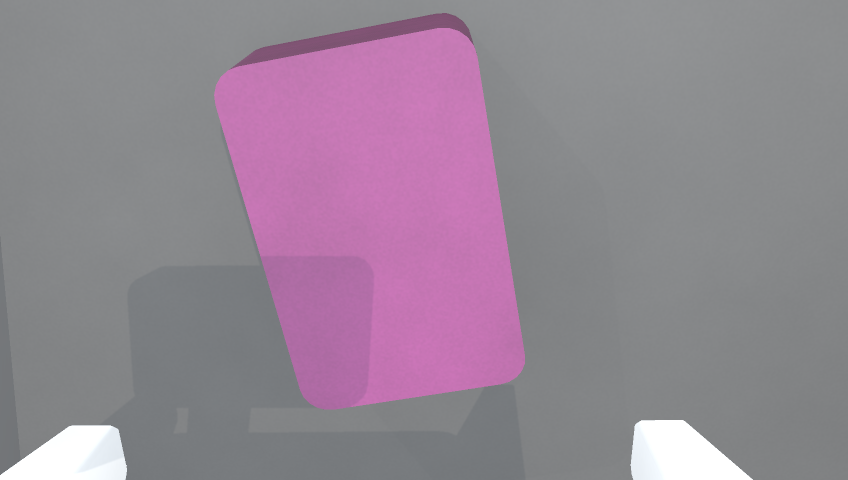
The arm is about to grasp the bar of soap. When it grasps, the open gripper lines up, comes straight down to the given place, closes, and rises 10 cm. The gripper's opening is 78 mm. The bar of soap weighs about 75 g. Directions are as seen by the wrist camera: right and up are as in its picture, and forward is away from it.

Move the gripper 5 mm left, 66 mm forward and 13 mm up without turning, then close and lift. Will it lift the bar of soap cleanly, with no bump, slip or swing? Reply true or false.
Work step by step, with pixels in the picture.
Open fingertips: (209, 322) and (534, 318)
Their height above the table: 8 mm
Way in: clear.
The fingers overlap it by 15 mm from their tips.
Width at the pads: 51 mm
Once gripped, the pads press on it head-on.
Weight: about 75 g
Center of mass: (383, 218), 28 mm horizontally from the middle of where it's gripped
The pads can hold that.
Answer: true
